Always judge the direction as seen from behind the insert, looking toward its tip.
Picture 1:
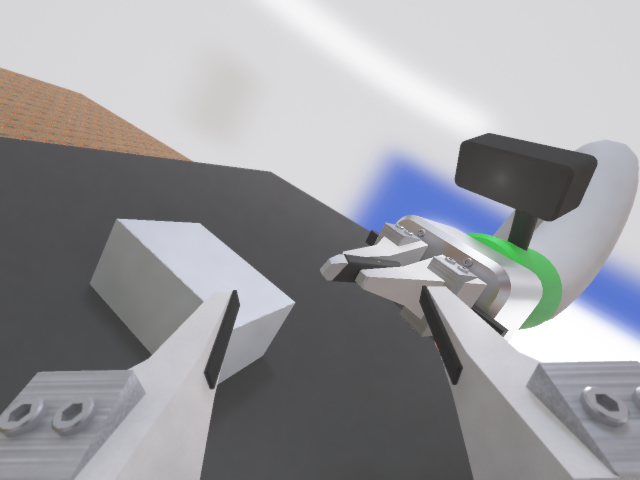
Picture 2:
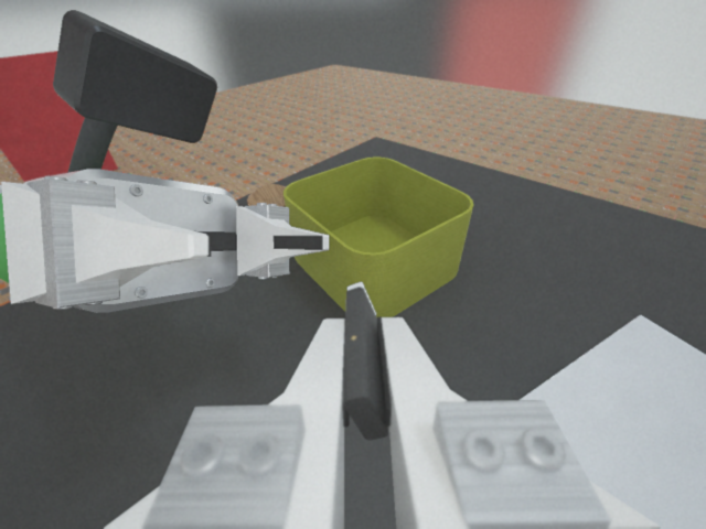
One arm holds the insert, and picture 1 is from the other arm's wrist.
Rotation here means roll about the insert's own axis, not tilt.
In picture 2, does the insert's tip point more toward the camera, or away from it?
away

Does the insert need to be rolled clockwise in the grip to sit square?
yes
